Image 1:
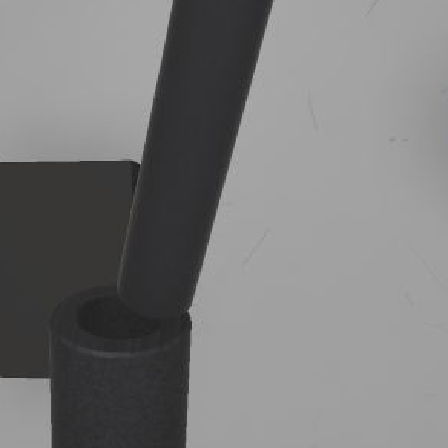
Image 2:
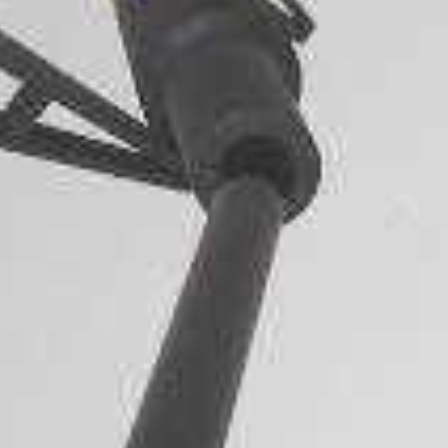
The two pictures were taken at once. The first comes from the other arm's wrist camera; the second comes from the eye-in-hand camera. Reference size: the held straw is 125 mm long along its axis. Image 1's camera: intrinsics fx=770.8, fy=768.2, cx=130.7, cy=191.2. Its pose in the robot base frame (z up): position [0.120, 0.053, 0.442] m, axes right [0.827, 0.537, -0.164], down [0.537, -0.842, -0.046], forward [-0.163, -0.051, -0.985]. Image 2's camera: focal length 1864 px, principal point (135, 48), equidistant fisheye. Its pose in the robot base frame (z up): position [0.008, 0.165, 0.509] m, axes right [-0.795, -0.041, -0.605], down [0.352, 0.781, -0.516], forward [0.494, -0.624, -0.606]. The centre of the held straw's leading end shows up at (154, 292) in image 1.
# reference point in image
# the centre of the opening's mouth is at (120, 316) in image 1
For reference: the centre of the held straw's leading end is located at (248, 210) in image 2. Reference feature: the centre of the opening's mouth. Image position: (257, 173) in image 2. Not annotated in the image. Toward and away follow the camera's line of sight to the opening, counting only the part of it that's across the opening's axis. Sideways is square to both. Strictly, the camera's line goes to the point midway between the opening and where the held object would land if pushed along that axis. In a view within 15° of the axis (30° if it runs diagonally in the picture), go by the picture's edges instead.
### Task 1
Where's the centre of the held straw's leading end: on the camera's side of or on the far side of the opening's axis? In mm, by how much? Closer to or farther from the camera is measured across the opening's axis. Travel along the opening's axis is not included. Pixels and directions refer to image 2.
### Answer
3.0 mm to the far side
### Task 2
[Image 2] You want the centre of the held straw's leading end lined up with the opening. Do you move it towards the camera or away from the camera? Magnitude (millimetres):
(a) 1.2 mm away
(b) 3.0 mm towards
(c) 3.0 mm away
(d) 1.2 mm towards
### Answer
b
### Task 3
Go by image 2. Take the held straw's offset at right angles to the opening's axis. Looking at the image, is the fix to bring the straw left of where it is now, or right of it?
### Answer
The fix is to bring it right.
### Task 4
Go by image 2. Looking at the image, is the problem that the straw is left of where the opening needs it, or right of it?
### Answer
It's left of it.
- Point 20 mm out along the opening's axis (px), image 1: (122, 146)
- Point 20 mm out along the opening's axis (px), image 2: (283, 236)
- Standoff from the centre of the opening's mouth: 2.5 mm
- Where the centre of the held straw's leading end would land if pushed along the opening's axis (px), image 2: (245, 202)
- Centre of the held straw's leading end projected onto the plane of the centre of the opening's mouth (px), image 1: (154, 311)
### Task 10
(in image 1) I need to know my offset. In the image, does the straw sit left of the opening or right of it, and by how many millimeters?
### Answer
Right of it, 3.8 mm
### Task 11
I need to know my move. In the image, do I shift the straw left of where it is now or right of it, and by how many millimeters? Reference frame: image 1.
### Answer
Left of it, 3.8 mm
